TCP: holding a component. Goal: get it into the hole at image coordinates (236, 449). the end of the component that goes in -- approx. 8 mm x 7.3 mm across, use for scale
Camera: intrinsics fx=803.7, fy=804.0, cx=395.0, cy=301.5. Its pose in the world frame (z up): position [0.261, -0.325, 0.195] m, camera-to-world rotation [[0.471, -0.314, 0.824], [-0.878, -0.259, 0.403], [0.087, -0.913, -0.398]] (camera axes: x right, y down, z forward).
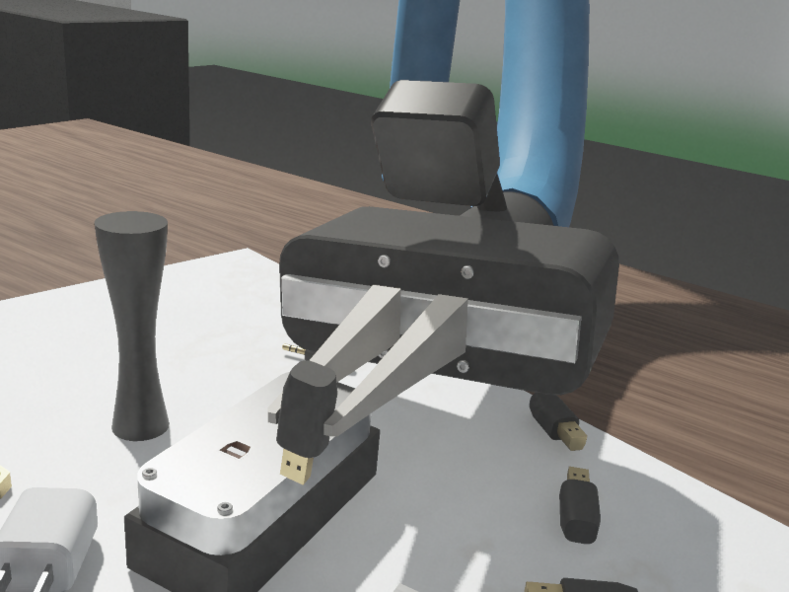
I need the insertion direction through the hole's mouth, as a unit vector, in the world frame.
[0.00, 0.00, -1.00]

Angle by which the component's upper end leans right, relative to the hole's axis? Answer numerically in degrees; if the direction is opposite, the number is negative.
5
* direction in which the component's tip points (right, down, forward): [-0.18, 0.86, 0.48]
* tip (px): [297, 473]
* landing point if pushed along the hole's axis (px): [295, 510]
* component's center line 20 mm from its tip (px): [305, 420]

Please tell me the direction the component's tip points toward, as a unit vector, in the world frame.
[0.04, 0.13, -0.99]

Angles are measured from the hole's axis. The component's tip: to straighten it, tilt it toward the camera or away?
Toward, by 6°.

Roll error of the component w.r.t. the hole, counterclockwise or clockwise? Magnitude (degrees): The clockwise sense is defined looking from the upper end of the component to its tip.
6 deg counterclockwise

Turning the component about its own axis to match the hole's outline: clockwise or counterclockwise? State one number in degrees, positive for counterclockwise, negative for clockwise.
-6

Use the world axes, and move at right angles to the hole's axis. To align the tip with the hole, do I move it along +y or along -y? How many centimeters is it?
3.46 cm +y
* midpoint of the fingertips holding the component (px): [299, 424]
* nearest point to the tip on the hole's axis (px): [236, 414]
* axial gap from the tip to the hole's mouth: 1.36 cm

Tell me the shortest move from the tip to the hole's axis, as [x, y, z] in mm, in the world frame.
[15.1, 34.6, 0.0]

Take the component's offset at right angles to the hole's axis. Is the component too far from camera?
No
